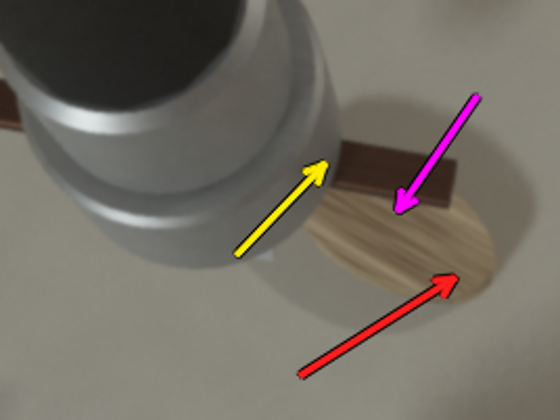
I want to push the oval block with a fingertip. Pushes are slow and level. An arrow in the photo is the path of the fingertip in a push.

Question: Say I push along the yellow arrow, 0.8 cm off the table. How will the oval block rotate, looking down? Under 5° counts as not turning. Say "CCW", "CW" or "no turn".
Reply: CW
